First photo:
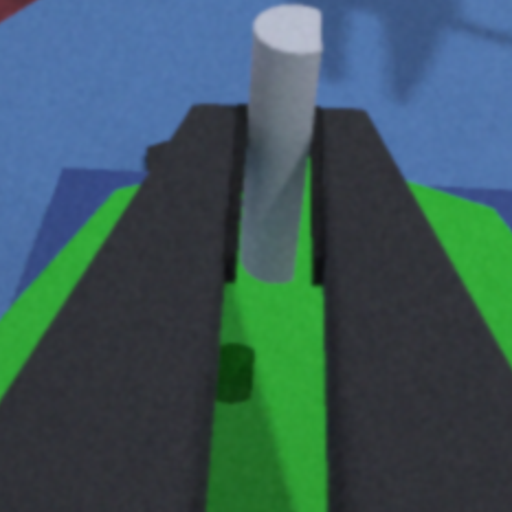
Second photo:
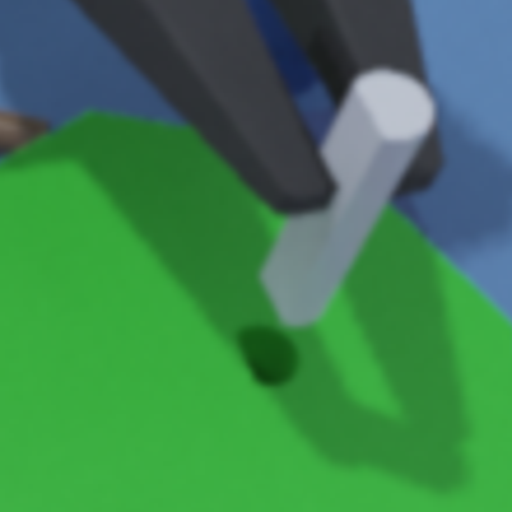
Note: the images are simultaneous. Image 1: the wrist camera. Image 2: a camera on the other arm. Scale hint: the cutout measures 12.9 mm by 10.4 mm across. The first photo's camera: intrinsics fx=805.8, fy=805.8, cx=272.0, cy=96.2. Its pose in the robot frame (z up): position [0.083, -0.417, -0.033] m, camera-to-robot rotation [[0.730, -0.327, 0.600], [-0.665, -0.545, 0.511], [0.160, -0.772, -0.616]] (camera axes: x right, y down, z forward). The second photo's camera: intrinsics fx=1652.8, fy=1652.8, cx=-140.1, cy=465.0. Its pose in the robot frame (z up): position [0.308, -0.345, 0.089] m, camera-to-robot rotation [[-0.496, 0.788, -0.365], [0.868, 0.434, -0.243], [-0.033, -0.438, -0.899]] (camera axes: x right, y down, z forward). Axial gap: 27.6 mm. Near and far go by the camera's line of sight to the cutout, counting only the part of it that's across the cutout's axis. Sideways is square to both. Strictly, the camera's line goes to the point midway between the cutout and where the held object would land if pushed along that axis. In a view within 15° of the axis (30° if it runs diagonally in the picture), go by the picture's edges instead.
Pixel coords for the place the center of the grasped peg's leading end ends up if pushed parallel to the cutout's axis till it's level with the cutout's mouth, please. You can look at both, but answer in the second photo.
(237, 383)
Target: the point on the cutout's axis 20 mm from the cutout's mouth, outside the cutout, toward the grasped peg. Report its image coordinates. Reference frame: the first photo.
(231, 305)
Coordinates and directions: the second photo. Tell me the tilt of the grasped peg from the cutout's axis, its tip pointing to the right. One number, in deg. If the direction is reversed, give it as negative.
1.7
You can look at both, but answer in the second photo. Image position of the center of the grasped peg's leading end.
(290, 295)
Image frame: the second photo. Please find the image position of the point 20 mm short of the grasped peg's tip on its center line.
(329, 221)
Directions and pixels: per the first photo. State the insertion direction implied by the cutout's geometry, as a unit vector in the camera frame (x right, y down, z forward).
[-0.02, 0.79, 0.62]
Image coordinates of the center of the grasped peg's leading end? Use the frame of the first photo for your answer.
(274, 257)
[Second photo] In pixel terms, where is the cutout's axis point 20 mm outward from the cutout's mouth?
(302, 291)
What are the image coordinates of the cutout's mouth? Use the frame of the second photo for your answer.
(264, 355)
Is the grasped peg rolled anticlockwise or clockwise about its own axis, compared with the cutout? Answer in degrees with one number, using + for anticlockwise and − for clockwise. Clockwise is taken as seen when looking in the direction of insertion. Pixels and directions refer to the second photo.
1.5
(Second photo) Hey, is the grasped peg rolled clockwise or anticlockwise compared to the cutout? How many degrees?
1.5 degrees anticlockwise
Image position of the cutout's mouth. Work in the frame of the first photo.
(232, 372)
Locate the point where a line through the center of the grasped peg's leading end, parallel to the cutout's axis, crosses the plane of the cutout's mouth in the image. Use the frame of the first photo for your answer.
(271, 353)
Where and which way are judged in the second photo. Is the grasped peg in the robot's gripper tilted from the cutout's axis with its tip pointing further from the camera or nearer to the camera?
further
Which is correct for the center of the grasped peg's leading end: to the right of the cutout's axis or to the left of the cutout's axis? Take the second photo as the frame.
left
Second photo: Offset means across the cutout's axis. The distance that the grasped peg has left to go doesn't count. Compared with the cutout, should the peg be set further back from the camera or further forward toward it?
Further back
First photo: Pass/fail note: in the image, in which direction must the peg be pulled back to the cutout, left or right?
Left
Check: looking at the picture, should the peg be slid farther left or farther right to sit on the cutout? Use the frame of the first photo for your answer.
Farther left
